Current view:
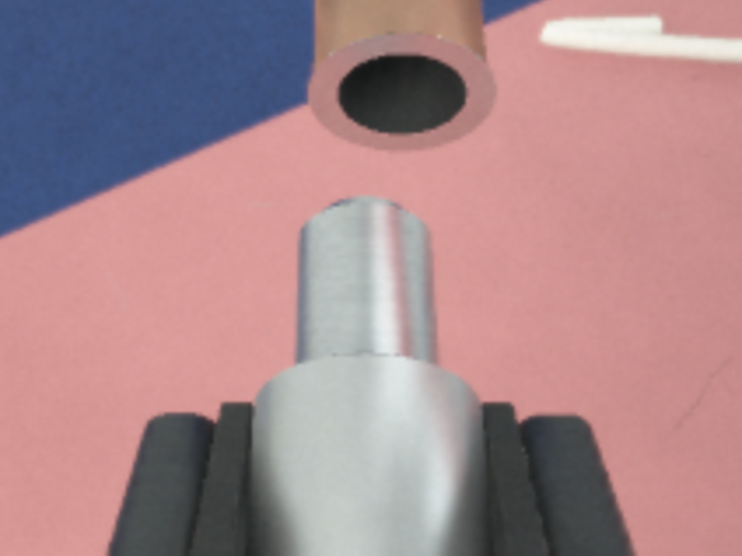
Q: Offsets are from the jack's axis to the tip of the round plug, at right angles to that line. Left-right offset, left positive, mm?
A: 3.2 mm
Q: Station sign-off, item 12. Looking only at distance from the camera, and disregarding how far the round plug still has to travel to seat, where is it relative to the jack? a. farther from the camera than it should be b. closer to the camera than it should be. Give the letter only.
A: a
